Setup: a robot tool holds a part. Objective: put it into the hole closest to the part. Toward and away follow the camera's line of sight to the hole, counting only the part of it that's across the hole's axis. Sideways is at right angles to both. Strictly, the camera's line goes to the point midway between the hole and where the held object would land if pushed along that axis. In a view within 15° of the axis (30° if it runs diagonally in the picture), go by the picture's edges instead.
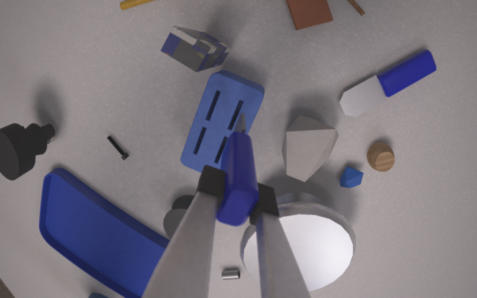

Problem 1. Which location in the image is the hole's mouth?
x=235, y=115
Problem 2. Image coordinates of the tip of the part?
x=236, y=124
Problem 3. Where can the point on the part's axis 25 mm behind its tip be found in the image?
x=236, y=137
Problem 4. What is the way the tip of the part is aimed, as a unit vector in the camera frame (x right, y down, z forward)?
[0.00, -0.41, 0.91]
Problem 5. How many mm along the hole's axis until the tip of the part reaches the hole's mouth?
Can't tell exactly from this far: roughly 0 to 20 mm. A closer look would help.
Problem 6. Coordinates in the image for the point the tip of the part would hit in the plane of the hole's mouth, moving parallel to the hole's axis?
x=239, y=119
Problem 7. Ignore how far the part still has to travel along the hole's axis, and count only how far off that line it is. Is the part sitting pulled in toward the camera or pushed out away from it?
Pushed out away from the camera, 1.5 mm.
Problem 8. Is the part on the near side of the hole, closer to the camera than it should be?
No
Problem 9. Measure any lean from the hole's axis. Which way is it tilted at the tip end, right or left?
left
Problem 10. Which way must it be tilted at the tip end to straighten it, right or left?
right
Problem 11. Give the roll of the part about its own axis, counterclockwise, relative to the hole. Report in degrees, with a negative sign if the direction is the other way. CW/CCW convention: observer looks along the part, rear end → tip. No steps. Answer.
0
